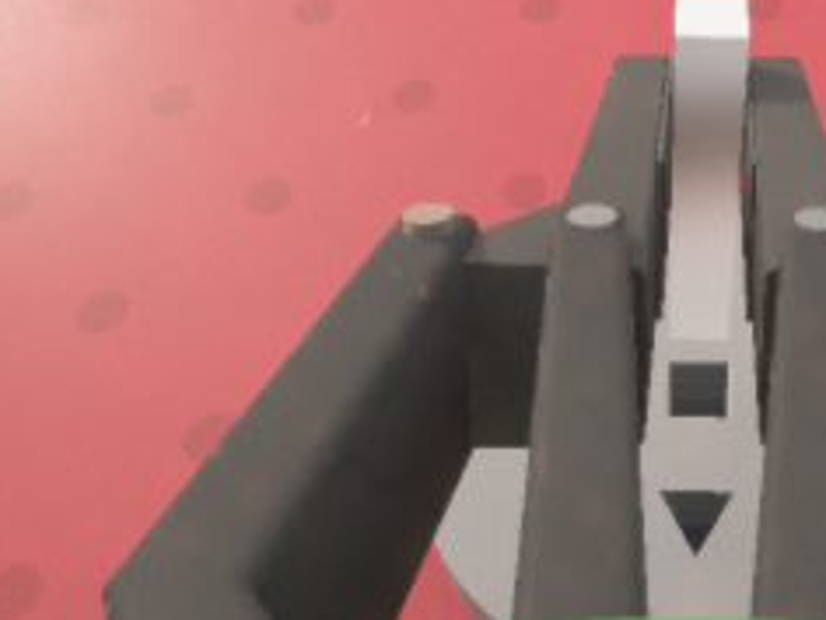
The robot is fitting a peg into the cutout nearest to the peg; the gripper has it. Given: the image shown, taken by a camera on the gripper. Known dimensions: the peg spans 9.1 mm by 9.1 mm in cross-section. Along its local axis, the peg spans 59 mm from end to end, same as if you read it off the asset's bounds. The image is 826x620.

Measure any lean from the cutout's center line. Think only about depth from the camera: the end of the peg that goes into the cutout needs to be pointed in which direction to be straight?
Away from the camera
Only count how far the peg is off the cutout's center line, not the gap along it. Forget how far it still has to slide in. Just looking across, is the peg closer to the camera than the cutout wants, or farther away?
farther away
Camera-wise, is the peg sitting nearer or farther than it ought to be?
farther
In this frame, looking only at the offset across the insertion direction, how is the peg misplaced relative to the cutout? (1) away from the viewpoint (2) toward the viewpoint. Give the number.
1
